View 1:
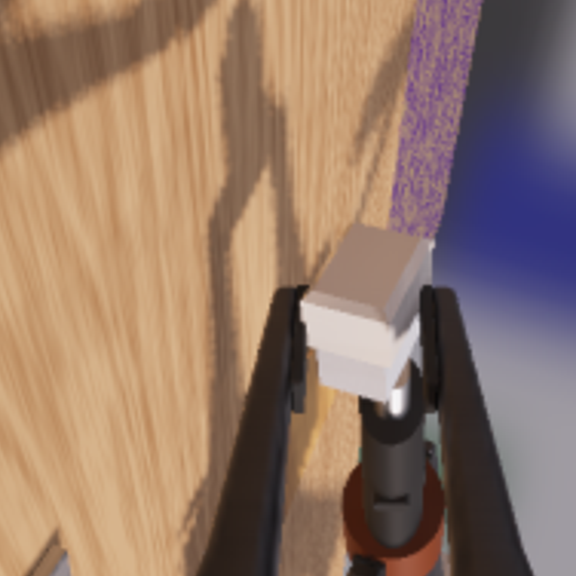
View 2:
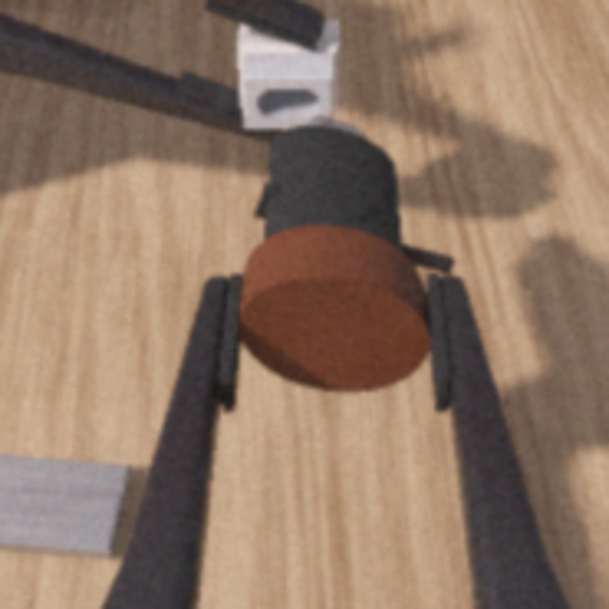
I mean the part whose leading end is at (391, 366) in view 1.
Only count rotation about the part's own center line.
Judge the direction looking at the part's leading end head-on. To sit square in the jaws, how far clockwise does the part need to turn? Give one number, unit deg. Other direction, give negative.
19
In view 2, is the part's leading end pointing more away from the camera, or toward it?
away
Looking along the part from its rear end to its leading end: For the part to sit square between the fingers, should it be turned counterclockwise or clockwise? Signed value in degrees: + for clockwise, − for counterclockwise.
-19
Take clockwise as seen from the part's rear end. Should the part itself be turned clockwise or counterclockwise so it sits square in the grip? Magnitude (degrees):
19° counterclockwise
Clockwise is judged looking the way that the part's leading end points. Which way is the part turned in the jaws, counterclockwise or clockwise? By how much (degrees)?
19° clockwise
